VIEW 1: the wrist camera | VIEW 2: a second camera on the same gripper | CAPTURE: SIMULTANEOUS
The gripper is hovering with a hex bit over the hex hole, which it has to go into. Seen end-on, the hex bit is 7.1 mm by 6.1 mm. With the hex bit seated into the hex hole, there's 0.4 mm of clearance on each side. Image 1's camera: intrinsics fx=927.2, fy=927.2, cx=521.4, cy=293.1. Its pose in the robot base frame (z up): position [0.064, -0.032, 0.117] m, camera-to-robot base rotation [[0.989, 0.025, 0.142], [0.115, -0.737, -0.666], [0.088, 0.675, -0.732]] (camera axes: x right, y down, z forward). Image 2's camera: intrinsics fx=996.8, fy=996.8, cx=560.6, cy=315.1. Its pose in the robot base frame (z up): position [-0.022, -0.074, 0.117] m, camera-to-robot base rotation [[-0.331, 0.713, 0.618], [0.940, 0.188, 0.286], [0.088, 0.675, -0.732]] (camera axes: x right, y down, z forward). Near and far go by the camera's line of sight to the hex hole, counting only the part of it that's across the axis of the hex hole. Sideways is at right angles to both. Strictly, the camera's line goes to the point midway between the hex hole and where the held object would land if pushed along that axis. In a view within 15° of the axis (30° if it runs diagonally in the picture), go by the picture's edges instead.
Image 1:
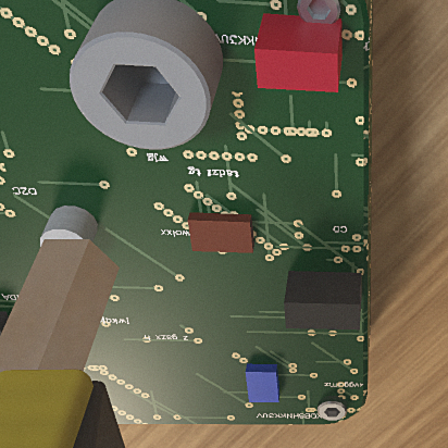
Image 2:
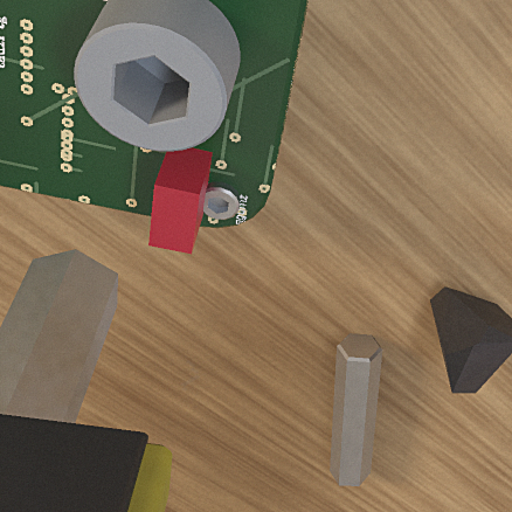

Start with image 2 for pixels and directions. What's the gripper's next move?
It's lined up and straight, so push it straight in.
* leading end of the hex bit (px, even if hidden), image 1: (77, 263)
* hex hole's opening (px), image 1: (140, 95)
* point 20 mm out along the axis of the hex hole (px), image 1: (93, 208)
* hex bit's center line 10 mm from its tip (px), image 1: (43, 348)
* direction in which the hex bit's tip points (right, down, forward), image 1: [-0.09, -0.68, 0.73]
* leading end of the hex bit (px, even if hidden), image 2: (77, 279)
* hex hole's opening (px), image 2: (150, 92)
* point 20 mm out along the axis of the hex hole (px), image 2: (100, 213)
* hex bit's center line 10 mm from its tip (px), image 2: (39, 370)
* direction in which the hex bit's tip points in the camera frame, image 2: [-0.09, -0.67, 0.73]
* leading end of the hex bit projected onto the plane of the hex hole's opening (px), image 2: (152, 97)
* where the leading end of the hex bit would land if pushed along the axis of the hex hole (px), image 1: (145, 94)

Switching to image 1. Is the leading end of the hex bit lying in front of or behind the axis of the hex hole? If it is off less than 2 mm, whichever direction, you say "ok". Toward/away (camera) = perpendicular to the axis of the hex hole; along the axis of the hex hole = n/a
ok
